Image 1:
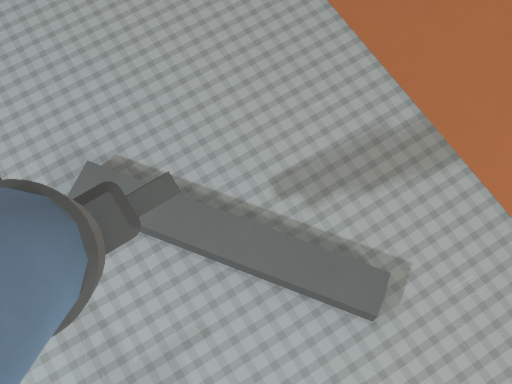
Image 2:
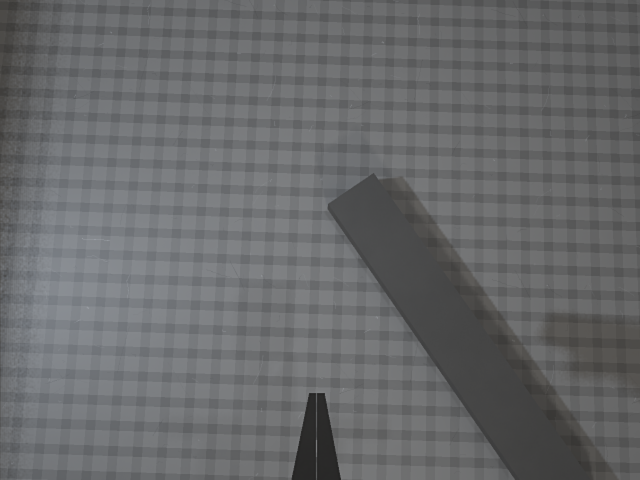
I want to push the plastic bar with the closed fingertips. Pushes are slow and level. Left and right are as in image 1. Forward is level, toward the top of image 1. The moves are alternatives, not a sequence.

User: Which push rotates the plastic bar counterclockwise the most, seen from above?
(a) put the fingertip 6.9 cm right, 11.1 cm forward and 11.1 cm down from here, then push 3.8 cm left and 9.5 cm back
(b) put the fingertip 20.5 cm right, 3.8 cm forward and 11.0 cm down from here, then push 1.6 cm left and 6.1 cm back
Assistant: (a)
